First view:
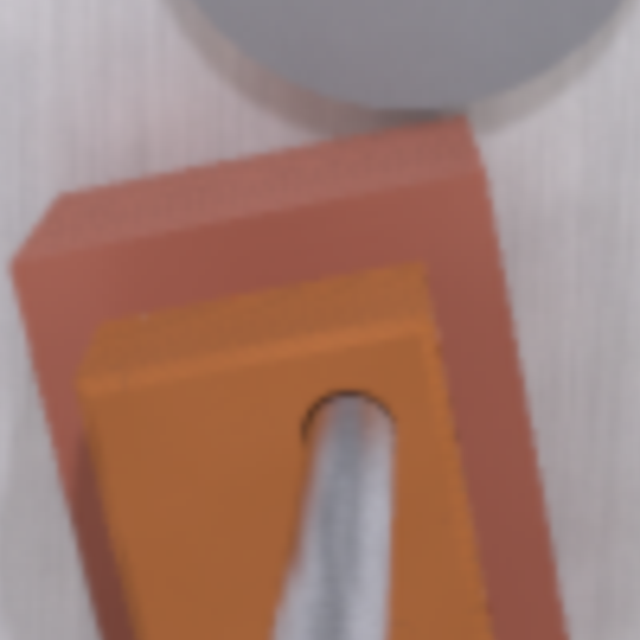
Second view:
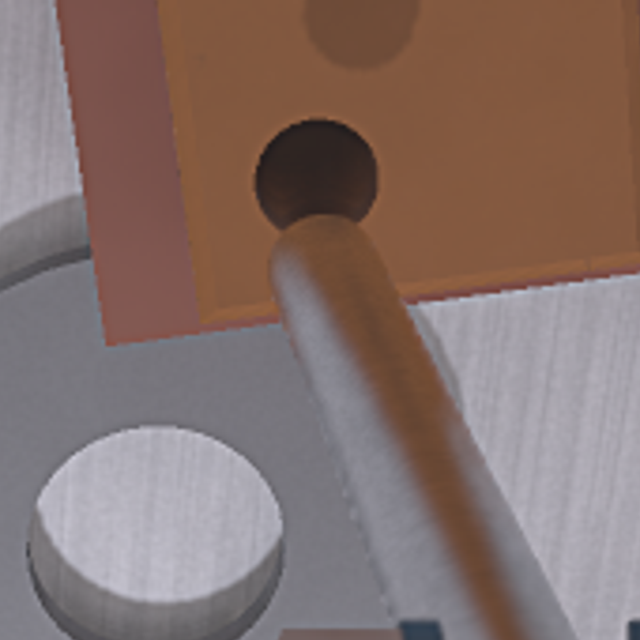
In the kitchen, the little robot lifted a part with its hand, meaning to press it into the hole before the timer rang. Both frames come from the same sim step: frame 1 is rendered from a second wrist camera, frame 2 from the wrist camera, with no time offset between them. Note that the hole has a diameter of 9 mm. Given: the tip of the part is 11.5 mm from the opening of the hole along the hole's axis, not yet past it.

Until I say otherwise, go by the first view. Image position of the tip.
(350, 439)
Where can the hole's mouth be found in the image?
(348, 437)
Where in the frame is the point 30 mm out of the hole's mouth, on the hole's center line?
(348, 546)
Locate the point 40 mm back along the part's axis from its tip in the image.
(332, 614)
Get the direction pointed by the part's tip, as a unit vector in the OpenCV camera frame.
[0.05, -0.36, 0.93]
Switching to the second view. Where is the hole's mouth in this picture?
(316, 180)
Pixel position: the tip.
(323, 269)
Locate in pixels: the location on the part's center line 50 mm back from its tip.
(433, 521)
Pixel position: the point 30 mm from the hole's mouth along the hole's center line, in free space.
(355, 301)
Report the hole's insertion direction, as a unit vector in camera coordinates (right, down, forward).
[-0.03, -0.41, 0.91]
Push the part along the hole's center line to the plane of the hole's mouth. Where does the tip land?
(310, 225)
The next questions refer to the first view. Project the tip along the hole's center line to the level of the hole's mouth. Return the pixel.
(350, 402)
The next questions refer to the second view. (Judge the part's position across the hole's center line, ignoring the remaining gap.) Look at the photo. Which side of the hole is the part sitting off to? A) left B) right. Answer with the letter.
A
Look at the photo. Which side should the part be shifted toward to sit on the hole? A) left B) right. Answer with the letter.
B
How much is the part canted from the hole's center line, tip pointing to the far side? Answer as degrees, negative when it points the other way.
+0.2
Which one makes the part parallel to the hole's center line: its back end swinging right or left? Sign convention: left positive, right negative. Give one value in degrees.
+2.1
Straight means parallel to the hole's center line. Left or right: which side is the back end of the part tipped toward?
Right
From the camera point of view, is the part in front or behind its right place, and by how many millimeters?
Behind, 3.0 mm
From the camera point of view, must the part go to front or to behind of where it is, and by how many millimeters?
To front, 3.0 mm
